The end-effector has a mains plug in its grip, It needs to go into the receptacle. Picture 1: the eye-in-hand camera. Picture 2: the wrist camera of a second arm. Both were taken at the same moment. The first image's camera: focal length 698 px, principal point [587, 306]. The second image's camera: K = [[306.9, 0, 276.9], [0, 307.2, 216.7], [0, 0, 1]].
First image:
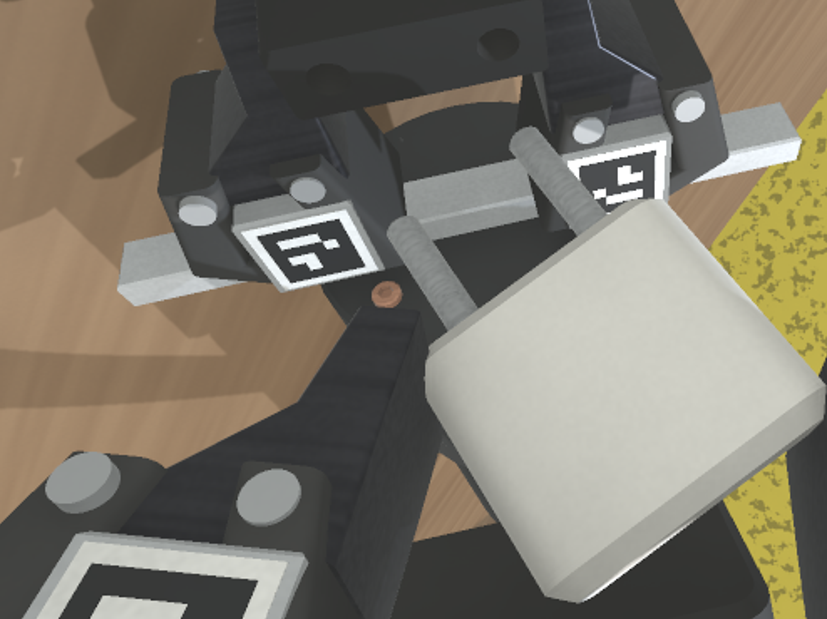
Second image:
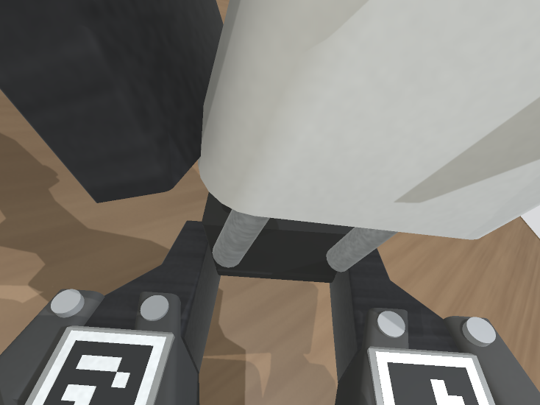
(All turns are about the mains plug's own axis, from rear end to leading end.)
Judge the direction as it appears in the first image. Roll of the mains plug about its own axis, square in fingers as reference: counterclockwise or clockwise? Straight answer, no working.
counterclockwise
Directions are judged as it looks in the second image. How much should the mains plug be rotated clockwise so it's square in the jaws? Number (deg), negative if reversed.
12.9
